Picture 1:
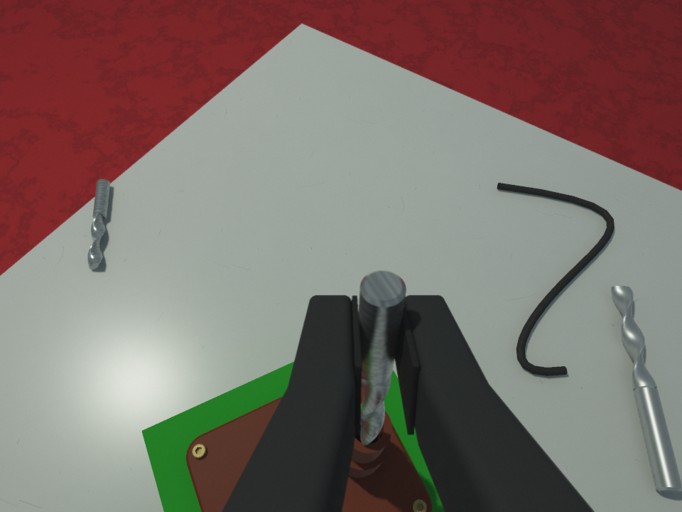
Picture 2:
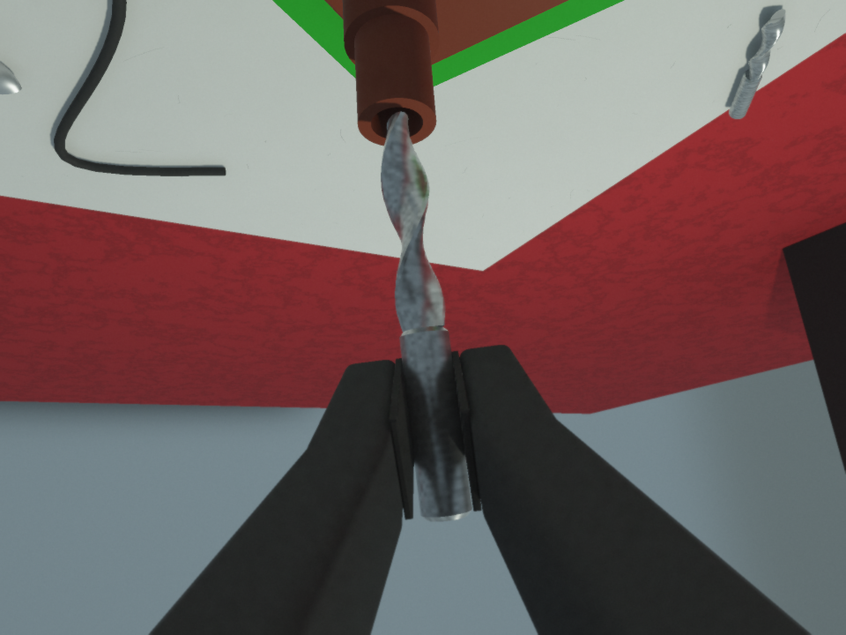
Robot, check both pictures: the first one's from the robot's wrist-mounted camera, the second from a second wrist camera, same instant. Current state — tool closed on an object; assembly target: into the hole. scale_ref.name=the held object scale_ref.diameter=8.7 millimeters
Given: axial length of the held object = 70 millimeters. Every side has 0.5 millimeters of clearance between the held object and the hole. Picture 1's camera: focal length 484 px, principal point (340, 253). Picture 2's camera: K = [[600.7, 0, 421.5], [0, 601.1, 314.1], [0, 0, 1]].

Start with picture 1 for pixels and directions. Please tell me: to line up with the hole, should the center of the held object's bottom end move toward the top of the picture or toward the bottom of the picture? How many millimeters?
1 mm up
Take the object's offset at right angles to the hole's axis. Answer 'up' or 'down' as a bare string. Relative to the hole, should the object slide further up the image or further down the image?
up
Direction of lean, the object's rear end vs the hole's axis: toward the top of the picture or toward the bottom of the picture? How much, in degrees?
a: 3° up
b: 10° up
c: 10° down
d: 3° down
b
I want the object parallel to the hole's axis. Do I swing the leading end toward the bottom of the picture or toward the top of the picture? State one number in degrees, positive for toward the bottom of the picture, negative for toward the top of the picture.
-10
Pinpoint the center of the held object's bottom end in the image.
(367, 430)
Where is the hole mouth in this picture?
(367, 426)
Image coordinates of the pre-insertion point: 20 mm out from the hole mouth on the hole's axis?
(374, 409)
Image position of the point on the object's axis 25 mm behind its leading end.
(371, 393)
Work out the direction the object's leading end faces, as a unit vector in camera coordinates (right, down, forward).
[0.00, 0.66, 0.75]
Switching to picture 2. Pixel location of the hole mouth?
(397, 124)
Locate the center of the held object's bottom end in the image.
(397, 123)
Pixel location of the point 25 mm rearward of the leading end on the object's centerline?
(413, 253)
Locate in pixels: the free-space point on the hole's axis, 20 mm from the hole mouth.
(403, 219)
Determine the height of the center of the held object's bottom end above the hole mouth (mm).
1
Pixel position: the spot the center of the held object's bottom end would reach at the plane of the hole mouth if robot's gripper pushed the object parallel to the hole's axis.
(397, 119)
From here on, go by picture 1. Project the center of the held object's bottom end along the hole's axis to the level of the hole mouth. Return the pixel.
(367, 431)
